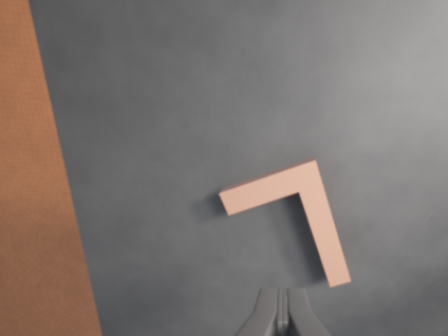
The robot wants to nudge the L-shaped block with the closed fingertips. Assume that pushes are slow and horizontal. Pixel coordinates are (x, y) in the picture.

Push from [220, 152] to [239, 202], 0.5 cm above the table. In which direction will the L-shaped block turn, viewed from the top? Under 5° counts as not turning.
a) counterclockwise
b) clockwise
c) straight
a
